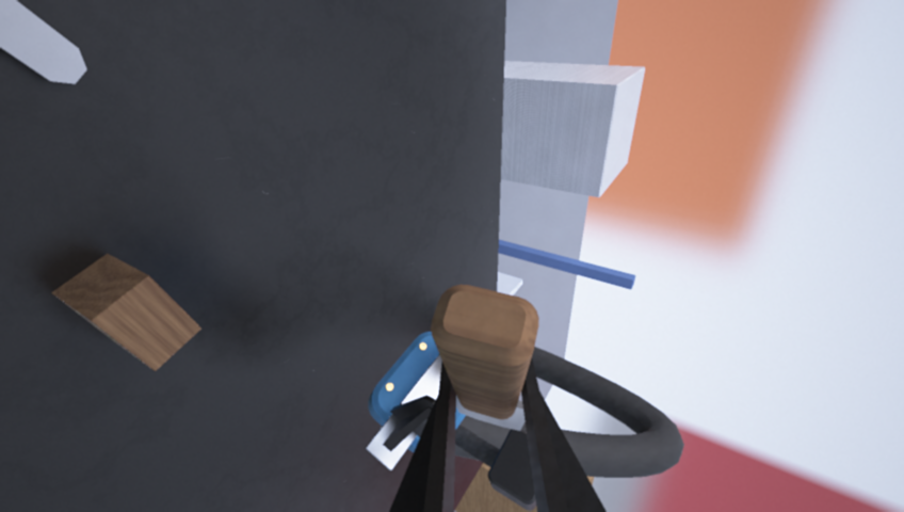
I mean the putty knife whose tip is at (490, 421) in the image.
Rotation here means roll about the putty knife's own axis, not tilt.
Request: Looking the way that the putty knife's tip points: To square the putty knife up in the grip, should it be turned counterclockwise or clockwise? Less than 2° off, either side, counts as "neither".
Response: counterclockwise
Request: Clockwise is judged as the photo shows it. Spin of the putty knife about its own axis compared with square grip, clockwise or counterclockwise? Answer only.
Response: clockwise
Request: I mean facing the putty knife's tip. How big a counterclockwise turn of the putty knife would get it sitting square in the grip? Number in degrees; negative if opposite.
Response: -17.4
